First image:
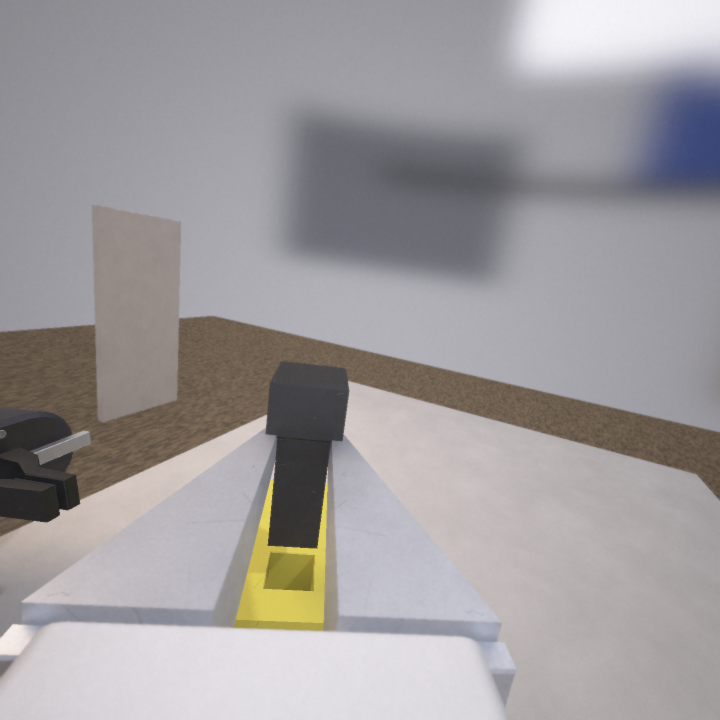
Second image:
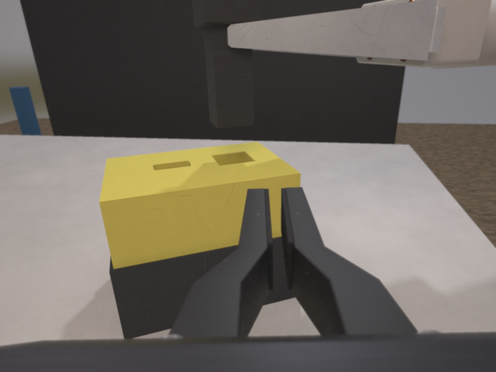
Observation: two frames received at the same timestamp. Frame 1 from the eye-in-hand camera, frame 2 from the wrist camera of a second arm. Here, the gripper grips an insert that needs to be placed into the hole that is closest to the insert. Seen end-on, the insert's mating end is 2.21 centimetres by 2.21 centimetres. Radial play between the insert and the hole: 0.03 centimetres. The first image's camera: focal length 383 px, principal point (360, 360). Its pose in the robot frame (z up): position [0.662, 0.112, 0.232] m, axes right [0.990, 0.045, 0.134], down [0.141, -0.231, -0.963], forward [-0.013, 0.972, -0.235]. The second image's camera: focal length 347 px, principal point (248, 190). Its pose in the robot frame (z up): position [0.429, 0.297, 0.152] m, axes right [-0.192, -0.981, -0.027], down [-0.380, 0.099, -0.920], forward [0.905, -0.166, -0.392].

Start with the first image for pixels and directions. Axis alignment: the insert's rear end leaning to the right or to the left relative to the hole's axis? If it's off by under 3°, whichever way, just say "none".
none
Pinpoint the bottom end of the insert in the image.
(294, 530)
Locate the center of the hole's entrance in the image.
(290, 570)
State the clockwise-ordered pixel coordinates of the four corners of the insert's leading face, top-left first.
(274, 514), (318, 517), (317, 548), (267, 545)
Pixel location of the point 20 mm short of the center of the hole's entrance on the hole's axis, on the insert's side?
(294, 535)
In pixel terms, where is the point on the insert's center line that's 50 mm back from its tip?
(305, 434)
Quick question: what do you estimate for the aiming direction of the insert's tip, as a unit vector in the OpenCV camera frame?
[-0.13, 0.96, 0.23]
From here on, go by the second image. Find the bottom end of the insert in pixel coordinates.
(231, 122)
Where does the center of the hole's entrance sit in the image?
(232, 157)
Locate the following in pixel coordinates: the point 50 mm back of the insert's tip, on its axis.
(227, 33)
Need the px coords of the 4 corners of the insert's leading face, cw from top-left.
(209, 121), (243, 118), (254, 124), (217, 128)
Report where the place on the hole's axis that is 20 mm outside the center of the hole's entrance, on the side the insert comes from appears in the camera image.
(231, 126)
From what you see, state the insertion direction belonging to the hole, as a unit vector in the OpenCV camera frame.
[0.03, 0.92, 0.39]
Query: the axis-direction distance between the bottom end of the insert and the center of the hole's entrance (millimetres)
23 mm
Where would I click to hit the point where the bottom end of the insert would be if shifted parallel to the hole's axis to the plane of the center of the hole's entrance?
(232, 157)
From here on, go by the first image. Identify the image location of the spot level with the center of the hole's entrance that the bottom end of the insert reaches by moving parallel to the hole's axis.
(290, 570)
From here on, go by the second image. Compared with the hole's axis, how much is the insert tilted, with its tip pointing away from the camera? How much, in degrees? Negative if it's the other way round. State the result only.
0
